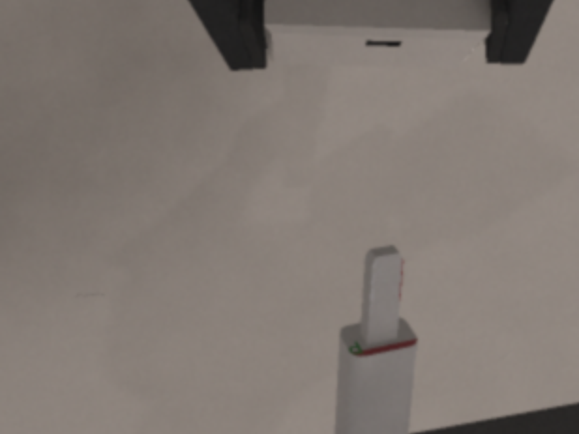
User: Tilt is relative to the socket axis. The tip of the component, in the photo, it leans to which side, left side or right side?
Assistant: right
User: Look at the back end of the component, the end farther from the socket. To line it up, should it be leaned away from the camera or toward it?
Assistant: Toward it
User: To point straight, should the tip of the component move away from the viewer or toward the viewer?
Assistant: away
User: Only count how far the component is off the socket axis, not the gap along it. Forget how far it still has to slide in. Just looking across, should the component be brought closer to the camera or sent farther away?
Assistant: farther away
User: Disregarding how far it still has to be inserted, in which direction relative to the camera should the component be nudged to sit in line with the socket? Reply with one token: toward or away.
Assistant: away
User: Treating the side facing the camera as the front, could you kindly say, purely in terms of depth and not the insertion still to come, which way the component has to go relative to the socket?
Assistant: Toward the back
